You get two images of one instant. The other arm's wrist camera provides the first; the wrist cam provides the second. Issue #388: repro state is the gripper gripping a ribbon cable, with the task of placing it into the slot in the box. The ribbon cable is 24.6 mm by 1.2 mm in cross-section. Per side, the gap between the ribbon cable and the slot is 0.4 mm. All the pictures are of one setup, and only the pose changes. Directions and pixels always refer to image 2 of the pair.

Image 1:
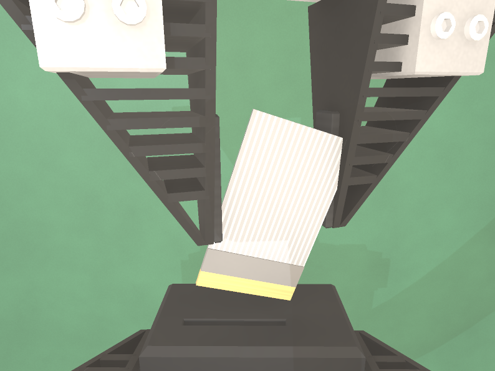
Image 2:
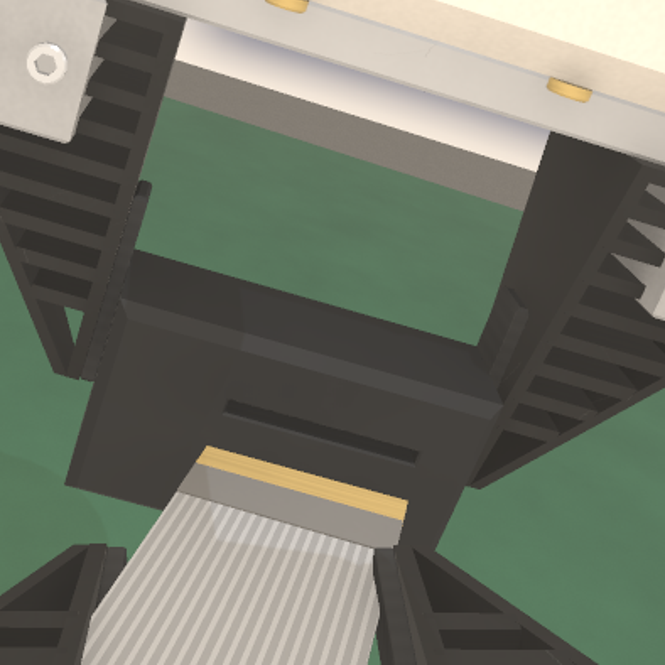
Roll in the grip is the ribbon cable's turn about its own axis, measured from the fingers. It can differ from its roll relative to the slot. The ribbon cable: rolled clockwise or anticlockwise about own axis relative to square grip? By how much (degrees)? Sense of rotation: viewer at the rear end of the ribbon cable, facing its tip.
clockwise, 6°
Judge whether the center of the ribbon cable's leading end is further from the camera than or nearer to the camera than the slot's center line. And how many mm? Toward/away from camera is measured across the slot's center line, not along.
0 mm
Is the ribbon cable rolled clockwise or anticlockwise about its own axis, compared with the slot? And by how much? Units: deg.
anticlockwise, 12°
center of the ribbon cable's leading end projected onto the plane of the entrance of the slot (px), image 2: x=300, y=437

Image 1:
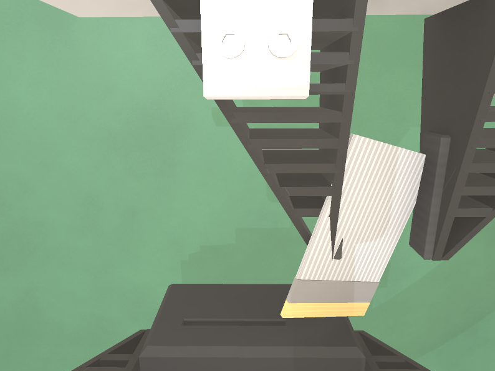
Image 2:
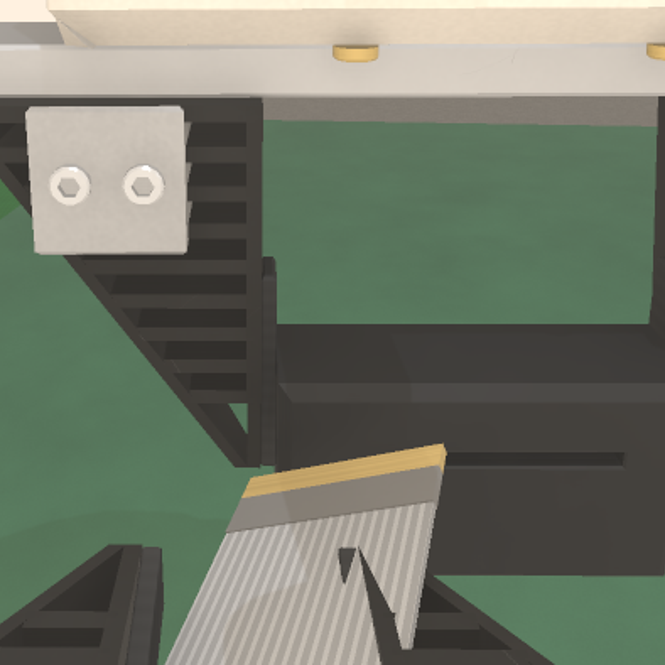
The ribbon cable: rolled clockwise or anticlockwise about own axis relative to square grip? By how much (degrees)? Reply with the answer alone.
anticlockwise, 23°
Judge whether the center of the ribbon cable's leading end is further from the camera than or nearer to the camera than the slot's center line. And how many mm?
nearer, 8 mm
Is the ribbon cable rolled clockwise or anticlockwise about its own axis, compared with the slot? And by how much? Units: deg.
anticlockwise, 23°
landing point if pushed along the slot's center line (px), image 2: x=341, y=447

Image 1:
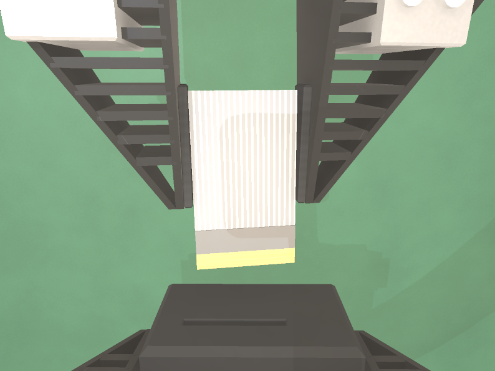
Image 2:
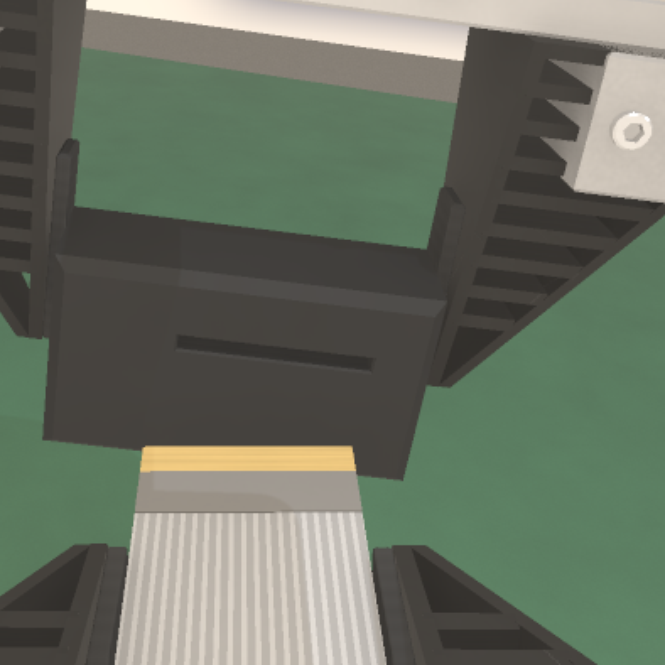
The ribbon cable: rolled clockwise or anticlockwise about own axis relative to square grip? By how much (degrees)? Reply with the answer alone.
0°
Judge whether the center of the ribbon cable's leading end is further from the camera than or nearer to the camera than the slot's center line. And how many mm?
further, 5 mm
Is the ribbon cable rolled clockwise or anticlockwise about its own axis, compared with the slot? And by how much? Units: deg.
anticlockwise, 8°
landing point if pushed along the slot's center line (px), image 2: x=247, y=385

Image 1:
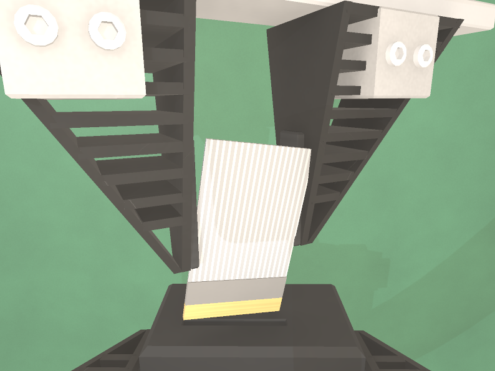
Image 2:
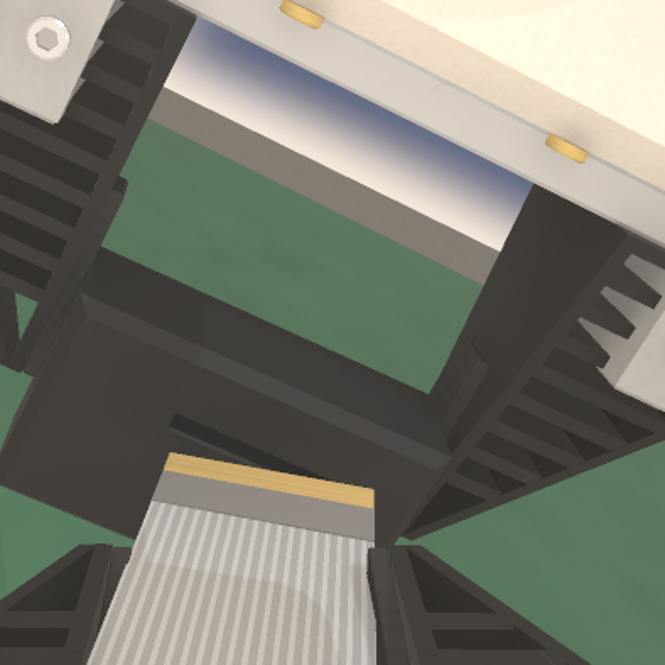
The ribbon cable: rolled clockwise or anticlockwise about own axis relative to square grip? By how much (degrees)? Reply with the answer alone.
clockwise, 7°
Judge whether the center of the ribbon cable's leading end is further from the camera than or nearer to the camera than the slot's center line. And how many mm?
0 mm
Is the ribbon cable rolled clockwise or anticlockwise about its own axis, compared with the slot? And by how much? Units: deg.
anticlockwise, 20°
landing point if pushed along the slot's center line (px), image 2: x=269, y=461

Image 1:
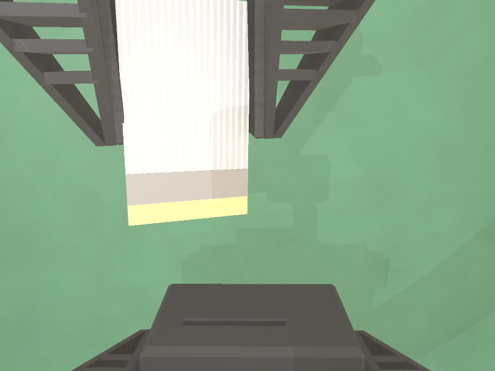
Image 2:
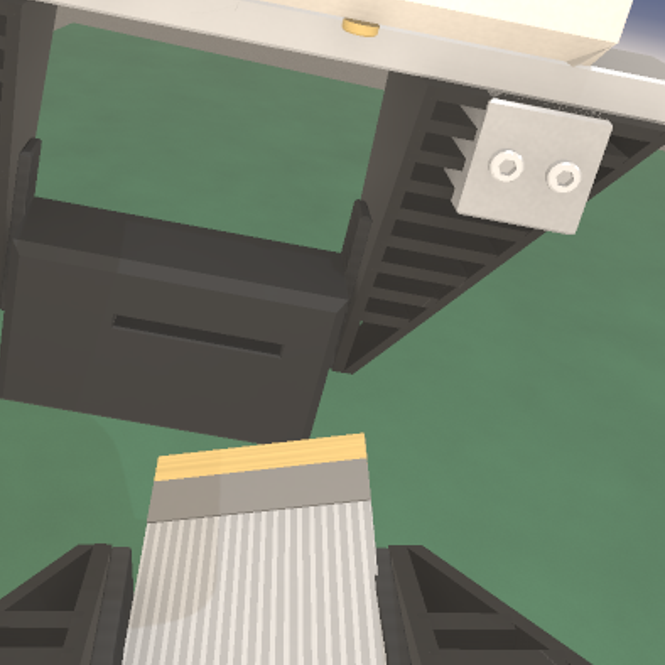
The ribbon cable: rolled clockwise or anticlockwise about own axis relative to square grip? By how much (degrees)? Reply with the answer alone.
anticlockwise, 11°
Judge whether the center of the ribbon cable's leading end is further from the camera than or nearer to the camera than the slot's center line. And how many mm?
nearer, 5 mm
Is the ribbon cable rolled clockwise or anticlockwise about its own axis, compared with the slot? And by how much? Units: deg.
anticlockwise, 22°
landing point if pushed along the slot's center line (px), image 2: x=260, y=312
